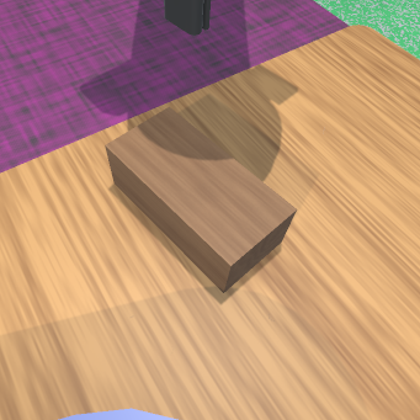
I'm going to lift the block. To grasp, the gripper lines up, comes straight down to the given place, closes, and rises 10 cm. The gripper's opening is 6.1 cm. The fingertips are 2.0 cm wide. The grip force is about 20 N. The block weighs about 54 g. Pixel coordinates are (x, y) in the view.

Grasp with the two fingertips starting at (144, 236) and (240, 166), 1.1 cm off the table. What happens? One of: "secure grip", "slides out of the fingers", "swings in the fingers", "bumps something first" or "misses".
secure grip
